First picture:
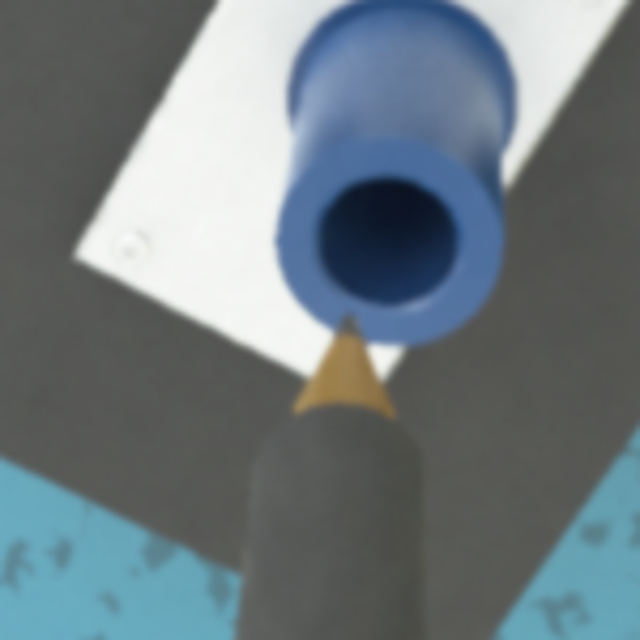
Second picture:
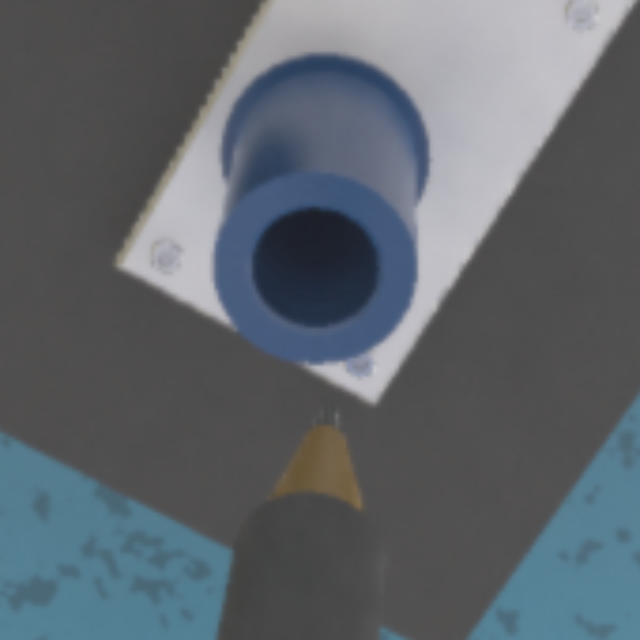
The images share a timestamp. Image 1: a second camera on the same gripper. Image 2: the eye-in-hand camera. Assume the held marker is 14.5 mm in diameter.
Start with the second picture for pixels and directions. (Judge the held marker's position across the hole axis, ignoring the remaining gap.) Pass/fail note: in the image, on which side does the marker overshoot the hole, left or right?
Right

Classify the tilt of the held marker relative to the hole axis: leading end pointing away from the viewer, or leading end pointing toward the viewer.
toward

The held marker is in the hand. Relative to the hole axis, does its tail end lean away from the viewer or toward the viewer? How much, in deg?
away, 2°

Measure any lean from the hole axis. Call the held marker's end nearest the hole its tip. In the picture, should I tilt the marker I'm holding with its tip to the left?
Yes

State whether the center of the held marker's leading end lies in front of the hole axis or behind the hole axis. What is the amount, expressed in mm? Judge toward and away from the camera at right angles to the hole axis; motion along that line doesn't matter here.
behind, 4.8 mm

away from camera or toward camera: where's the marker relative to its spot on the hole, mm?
away from camera, 4.8 mm
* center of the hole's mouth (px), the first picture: (388, 245)
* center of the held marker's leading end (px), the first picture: (349, 320)
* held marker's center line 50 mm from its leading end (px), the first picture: (334, 585)
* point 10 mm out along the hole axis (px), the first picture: (384, 284)
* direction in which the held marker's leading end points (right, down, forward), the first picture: [-0.05, -0.41, 0.91]
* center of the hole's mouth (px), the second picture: (315, 270)
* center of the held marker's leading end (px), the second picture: (329, 410)
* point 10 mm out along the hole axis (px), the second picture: (312, 301)
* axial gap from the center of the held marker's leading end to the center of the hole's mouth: 28.9 mm
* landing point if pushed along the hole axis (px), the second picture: (336, 309)
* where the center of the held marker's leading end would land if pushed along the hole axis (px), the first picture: (364, 201)

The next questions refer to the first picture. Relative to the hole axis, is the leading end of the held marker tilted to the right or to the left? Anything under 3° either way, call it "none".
none

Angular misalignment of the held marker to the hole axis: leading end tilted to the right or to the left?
left
